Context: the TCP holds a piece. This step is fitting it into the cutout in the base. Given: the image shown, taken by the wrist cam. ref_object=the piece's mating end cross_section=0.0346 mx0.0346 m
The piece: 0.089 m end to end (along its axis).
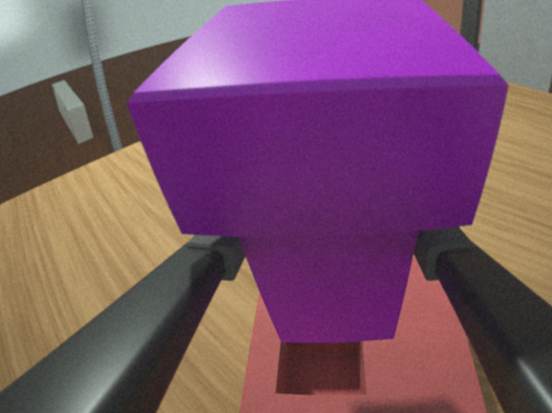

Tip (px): [336, 296]
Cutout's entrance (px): [321, 358]
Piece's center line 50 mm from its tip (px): [328, 190]
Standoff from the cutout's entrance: 47 mm
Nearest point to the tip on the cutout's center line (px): [318, 300]
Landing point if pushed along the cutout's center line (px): [335, 354]
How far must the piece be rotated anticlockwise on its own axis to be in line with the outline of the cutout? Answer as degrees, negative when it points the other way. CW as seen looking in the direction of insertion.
0
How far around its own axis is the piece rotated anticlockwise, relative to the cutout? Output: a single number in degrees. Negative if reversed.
0
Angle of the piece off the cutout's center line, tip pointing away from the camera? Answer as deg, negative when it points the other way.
6
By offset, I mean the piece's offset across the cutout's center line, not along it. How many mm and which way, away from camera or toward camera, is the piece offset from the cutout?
2 mm away from the camera.
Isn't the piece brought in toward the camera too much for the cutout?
No
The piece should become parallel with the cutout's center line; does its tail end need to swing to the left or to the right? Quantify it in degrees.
Right, 3°
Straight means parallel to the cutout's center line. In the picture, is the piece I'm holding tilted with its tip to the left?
No
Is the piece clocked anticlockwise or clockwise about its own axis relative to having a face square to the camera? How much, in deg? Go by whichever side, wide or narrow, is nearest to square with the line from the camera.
Clockwise, 3°
